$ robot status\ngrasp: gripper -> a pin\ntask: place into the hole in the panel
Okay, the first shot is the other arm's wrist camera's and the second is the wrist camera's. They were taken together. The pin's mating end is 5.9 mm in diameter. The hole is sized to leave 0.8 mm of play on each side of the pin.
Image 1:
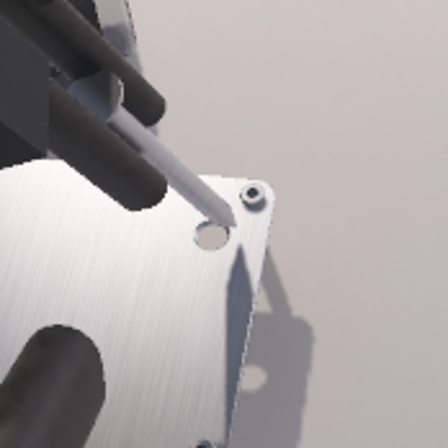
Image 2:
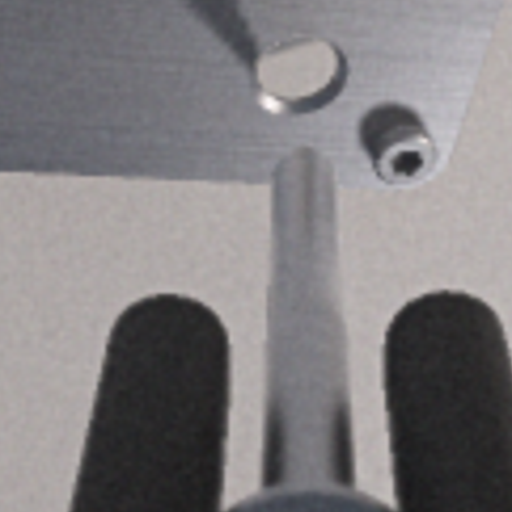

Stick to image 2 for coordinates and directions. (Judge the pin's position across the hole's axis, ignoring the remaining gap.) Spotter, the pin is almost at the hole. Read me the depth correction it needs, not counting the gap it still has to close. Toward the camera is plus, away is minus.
+6.0 mm
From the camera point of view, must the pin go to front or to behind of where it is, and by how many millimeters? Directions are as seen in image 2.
To front, 6.0 mm
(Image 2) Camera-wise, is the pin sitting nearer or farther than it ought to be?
farther
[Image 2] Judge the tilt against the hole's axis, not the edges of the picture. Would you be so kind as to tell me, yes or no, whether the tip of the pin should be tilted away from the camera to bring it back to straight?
No
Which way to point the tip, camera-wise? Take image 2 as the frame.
Toward the camera.
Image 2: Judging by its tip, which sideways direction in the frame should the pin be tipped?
Left
